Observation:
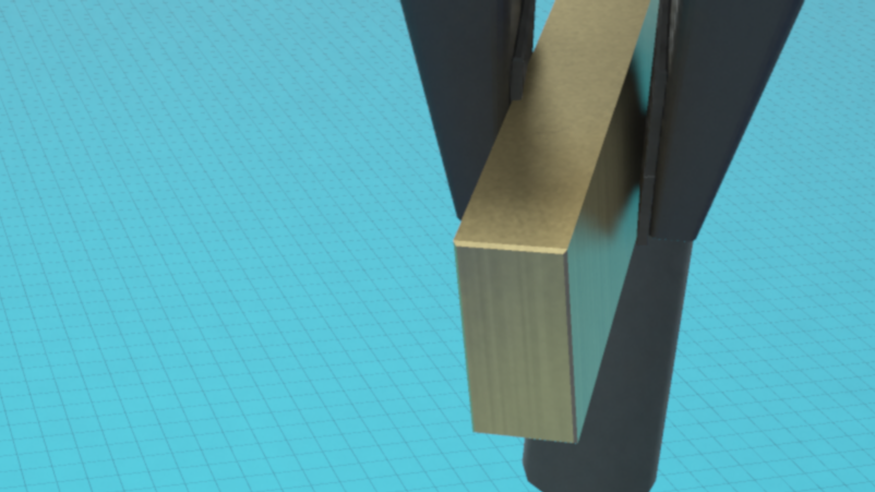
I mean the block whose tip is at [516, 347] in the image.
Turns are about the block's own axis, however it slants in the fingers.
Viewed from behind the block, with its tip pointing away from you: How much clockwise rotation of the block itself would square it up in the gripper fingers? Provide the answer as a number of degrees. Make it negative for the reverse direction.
-6
